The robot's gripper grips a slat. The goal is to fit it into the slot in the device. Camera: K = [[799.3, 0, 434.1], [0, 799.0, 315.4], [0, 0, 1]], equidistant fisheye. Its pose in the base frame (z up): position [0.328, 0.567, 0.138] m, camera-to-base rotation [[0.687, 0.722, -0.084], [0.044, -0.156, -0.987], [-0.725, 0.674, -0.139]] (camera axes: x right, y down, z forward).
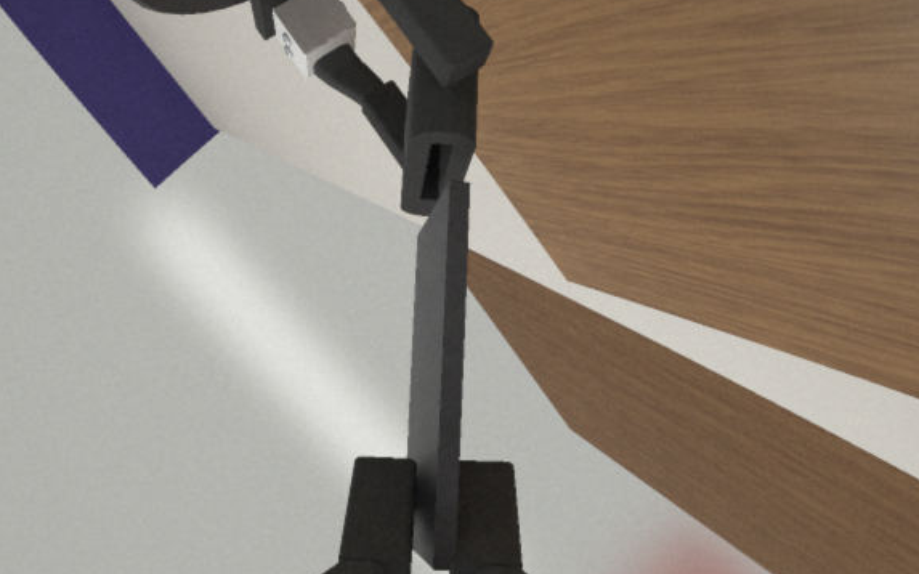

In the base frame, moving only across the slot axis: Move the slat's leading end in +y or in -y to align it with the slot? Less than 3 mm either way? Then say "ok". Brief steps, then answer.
Move right ≈ -1.4 mm, along [0.72, 0.03, -0.69]
Move away from the camera ≈ 20.6 mm, along [0.02, -1.00, -0.02]
y: -1.4 × 0.03 + 20.6 × -1.0 = -20.6 mm
Final answer: -y
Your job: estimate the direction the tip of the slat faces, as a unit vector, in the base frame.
[-0.70, 0.00, -0.72]
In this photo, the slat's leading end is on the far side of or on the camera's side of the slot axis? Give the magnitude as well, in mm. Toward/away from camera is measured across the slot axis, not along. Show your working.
Tip at (440, 210), slot at (435, 174)
Gap along the axis ≈ 13.6 mm
Pushed straight in, it lands at (444, 136)
Its miss has a component of 38.2 px towards the camera
Scale that way ≈ 1.86 px/mm
Offset = 38.2 / 1.86 = 20.5 mm
Final answer: 20.5 mm to the camera's side
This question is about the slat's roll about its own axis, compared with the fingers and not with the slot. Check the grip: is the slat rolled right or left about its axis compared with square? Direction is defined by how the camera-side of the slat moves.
right
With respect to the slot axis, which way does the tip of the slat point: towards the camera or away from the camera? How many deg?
0 degrees
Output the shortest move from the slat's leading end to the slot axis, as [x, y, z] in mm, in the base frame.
[-0.5, -20.6, 0.5]
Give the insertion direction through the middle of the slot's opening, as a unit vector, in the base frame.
[-0.70, 0.00, -0.72]
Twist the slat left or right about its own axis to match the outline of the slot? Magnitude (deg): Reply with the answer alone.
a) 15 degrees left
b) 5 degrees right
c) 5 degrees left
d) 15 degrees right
c
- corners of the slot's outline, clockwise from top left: (431, 143), (453, 145), (438, 200), (420, 199)
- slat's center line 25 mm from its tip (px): (434, 357)
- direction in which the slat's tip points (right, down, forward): [0.04, -0.99, 0.16]
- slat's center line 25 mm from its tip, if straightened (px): (434, 357)
